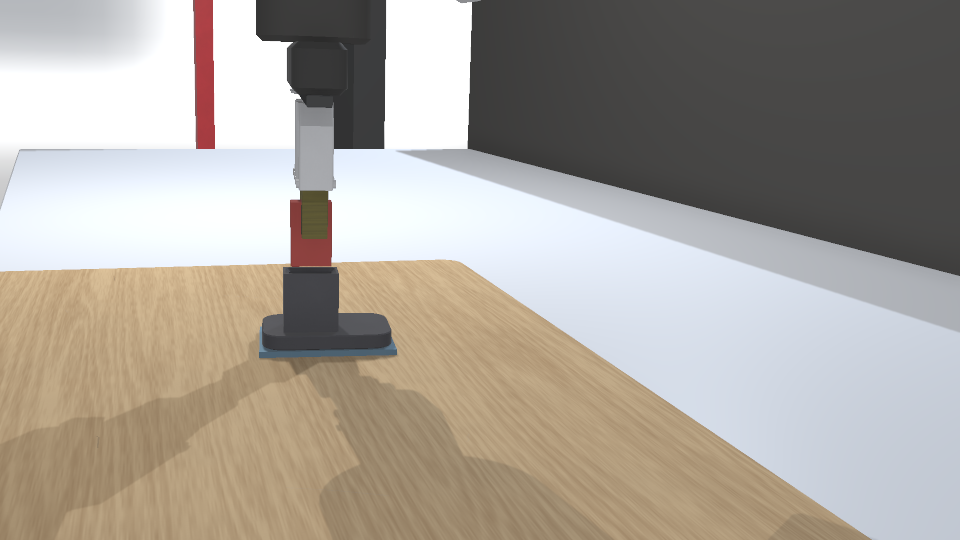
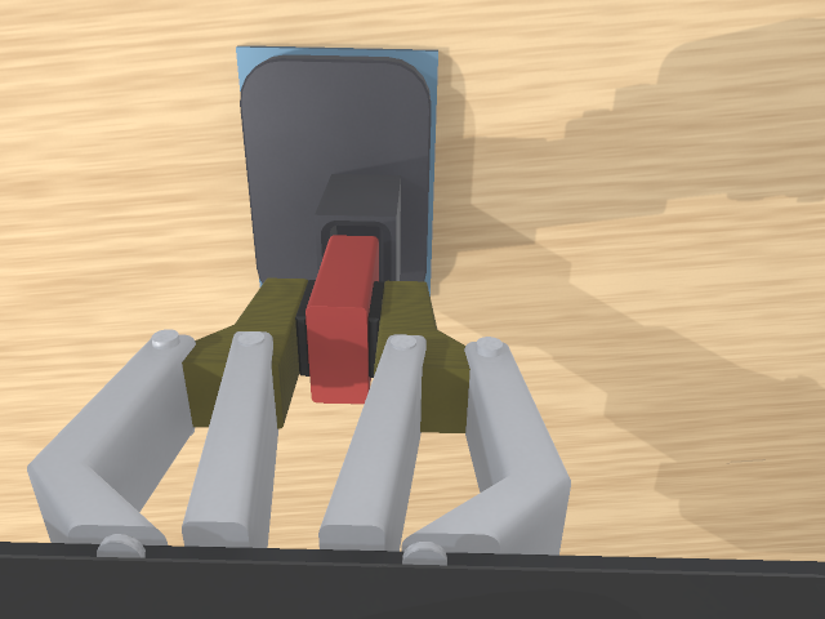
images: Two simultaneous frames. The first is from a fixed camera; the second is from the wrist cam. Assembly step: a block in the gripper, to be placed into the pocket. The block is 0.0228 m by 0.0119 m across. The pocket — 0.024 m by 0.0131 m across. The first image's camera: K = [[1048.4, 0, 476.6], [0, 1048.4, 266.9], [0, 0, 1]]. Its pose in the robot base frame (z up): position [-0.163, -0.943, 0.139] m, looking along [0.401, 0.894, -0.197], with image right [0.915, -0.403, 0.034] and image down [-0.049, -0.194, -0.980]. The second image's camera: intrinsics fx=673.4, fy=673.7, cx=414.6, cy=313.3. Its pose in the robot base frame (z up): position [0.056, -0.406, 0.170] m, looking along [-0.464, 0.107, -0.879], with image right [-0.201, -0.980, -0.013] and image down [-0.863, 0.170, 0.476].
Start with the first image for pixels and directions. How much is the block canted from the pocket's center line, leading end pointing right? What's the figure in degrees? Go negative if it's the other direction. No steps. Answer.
0.1

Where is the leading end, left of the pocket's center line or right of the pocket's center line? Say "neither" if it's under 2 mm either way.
neither
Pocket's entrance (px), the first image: [310, 270]
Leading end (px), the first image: [310, 264]
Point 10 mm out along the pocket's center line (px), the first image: [310, 253]
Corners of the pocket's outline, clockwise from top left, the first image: [288, 268], [331, 267], [332, 272], [289, 272]
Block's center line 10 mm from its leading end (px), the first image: [310, 247]
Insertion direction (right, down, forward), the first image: [-0.03, 0.98, 0.20]
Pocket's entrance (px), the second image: [356, 273]
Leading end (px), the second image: [354, 278]
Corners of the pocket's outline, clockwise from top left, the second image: [328, 228], [382, 229], [383, 316], [332, 315]
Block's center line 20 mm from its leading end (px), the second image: [346, 318]
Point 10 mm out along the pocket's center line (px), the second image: [353, 291]
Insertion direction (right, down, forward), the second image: [0.01, -0.48, 0.88]
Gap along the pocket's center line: 0.33 cm
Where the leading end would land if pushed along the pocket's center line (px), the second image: [356, 273]
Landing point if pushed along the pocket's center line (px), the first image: [310, 270]
